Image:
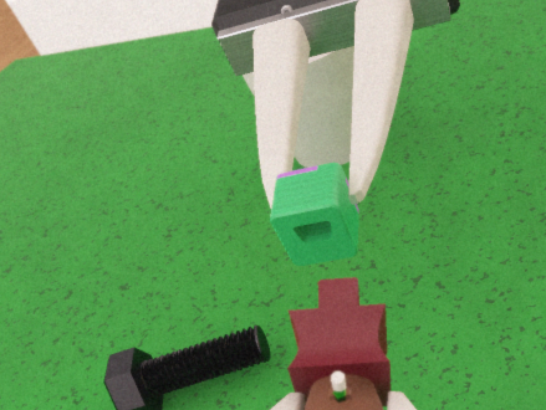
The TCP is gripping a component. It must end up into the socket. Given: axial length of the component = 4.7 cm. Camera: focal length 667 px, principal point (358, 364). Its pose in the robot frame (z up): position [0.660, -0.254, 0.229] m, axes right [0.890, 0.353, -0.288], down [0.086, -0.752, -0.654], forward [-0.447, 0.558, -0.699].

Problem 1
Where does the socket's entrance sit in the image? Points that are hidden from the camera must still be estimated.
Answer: (314, 232)
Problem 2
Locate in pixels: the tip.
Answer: (338, 285)
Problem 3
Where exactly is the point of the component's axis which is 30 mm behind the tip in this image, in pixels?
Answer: (342, 375)
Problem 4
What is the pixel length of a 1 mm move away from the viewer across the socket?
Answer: 2.2
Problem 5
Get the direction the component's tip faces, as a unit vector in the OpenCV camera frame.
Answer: [-0.04, -0.86, 0.50]
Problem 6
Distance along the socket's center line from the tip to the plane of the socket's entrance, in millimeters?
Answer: 26.2 mm
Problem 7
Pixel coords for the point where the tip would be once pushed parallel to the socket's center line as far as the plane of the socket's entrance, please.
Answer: (342, 220)
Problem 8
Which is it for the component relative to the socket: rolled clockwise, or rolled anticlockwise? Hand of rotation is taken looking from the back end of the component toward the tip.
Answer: Clockwise
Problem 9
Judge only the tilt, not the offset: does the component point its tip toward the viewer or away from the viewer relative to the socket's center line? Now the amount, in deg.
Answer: Toward, 3°
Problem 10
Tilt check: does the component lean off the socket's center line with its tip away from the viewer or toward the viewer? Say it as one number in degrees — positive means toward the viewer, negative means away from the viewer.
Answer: 3
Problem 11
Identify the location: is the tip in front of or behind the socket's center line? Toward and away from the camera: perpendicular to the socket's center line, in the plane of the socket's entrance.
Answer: In front
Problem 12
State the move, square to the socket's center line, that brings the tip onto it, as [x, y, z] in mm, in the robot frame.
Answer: [-9.9, -2.6, -2.5]
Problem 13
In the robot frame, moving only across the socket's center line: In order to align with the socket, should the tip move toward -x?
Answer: Yes
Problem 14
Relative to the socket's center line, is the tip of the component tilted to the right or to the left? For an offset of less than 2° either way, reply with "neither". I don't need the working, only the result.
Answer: Left
